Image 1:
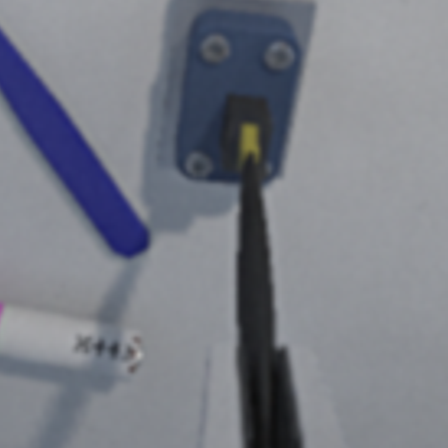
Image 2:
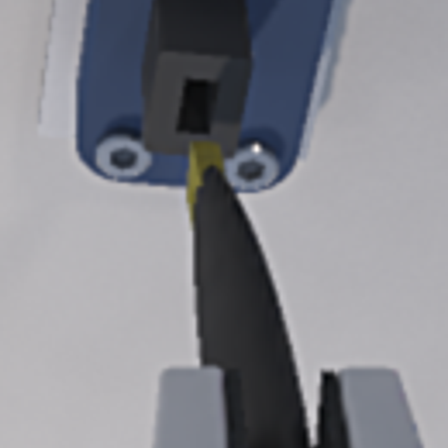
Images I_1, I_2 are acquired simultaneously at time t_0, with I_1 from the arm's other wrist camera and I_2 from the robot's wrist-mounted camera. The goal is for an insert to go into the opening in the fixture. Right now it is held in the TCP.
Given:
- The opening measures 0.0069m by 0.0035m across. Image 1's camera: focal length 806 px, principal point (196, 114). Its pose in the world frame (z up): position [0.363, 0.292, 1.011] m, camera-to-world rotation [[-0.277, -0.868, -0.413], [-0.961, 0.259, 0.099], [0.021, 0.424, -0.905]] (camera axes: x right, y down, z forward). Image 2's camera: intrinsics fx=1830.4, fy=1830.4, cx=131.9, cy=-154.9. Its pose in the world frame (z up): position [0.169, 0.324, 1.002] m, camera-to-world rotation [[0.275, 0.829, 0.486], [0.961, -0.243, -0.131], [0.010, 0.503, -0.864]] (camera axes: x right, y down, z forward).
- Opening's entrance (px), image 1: (247, 147)
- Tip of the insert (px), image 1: (247, 135)
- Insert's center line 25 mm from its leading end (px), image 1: (251, 228)
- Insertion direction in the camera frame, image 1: [-0.02, -0.42, 0.91]
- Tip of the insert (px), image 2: (201, 169)
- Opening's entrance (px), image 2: (197, 106)
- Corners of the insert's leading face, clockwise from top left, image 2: (191, 139), (218, 141), (212, 198), (185, 196)
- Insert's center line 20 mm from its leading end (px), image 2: (220, 256)
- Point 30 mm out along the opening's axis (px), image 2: (211, 324)
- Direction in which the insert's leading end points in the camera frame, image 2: [-0.05, -0.22, 0.97]
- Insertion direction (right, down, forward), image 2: [-0.01, -0.50, 0.86]
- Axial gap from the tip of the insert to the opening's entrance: 0.38 cm
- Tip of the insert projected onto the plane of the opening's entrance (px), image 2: (200, 144)
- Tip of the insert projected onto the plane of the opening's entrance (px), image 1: (246, 127)
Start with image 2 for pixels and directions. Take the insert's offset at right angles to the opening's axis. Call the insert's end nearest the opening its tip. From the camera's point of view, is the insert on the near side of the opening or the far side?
The far side.
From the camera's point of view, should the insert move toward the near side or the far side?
Toward the near side.
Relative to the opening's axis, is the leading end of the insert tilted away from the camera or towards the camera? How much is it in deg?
Away, 17.4 degrees
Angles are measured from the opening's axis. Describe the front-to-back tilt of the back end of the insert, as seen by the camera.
Leaning toward the camera
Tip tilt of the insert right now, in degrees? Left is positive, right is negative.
+3.4°
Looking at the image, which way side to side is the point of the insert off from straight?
Left
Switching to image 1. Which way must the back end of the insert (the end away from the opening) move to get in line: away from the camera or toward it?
Toward it
